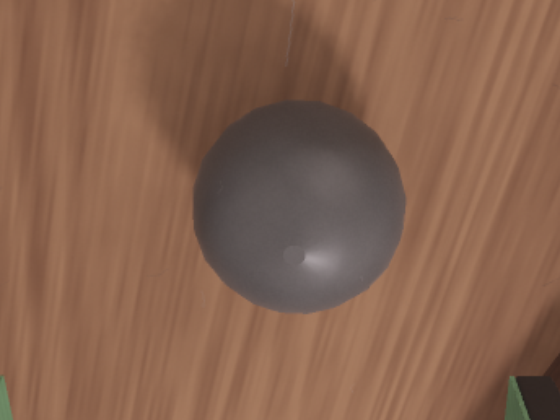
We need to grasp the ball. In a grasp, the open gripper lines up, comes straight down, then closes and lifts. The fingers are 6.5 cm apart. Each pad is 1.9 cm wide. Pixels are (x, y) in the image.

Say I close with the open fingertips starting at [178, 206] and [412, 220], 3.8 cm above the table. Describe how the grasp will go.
It's held firmly, and lifts cleanly.
